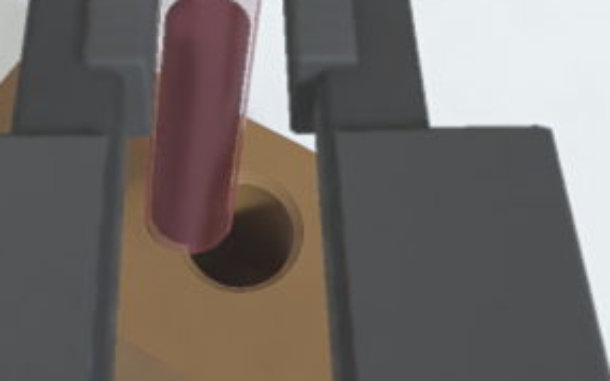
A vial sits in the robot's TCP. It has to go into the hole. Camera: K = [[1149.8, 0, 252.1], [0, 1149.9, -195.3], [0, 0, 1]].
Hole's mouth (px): (239,229)
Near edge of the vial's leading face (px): (188,253)
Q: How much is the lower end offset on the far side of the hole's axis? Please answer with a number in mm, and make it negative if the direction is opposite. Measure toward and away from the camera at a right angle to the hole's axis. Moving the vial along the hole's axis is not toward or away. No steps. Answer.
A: -4.1
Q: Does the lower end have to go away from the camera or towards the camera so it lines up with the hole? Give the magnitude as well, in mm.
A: 4.1 mm away
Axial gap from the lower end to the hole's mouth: 12.0 mm
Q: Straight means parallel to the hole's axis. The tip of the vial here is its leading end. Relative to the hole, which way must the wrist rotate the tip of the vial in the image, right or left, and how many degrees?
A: Right, 5 degrees
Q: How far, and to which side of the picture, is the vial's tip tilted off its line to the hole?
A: 5° to the left
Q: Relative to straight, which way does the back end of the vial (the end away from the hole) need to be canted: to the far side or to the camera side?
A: Camera side
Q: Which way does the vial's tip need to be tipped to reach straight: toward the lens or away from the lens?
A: Away from the lens, by 10°.
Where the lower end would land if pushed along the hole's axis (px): (189,256)
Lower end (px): (188,218)
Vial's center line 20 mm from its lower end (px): (197,123)
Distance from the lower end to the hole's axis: 8.6 mm
